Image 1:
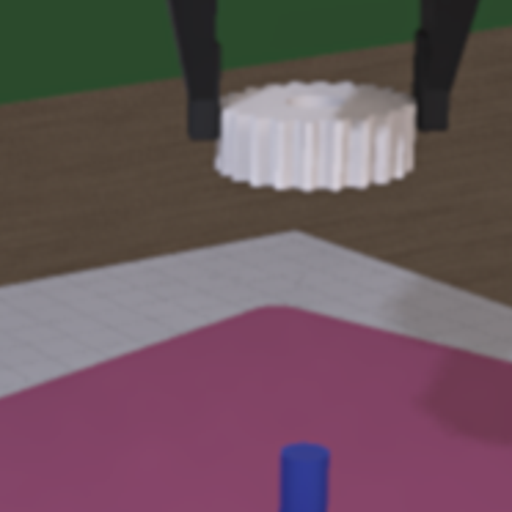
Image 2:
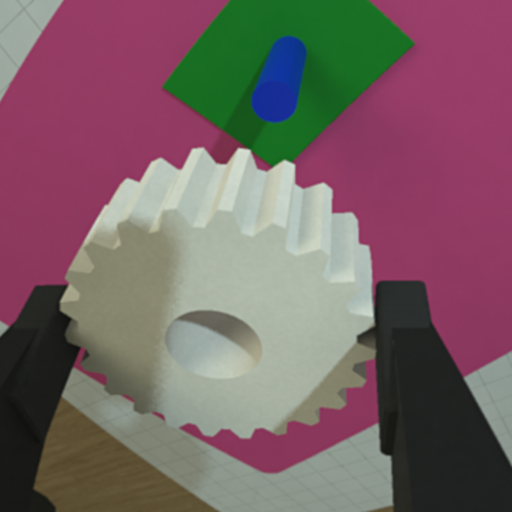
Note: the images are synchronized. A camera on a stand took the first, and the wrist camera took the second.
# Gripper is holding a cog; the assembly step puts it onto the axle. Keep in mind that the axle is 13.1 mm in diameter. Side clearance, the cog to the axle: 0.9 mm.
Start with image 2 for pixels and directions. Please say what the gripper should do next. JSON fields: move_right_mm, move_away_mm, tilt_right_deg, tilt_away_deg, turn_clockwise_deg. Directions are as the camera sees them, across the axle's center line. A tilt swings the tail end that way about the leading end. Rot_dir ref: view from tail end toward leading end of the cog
{"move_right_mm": -0.1, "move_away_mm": -0.1, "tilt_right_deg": 0, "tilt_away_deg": 0, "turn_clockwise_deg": 0}

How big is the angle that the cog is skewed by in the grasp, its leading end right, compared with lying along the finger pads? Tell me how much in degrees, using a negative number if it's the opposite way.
0

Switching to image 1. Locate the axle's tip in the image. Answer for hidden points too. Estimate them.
(305, 451)

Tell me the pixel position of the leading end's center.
(313, 166)

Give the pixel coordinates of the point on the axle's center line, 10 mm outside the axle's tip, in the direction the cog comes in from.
(306, 417)

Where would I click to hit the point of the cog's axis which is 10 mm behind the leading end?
(314, 127)

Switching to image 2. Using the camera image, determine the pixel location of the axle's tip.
(274, 102)

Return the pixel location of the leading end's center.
(229, 275)

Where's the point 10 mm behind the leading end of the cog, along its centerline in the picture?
(220, 315)

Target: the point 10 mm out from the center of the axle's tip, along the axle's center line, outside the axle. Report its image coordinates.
(270, 115)

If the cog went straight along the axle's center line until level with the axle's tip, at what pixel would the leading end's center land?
(274, 102)

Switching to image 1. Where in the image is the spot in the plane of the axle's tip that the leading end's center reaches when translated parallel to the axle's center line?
(304, 451)
